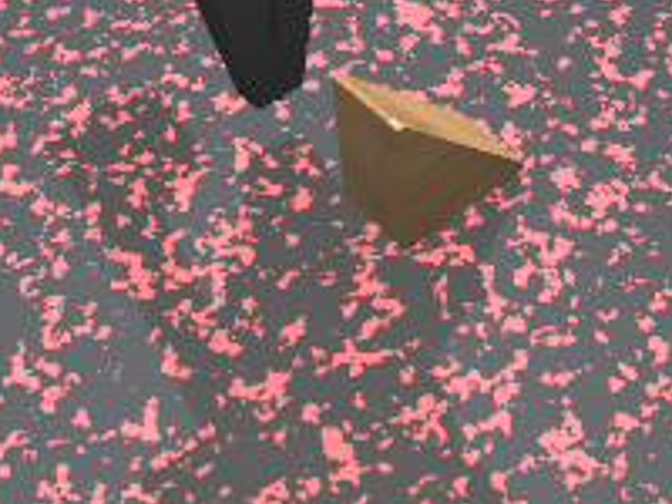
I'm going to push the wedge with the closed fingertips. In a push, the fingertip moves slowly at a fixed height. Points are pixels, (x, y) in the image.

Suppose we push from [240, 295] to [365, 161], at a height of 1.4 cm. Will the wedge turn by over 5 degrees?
Yes
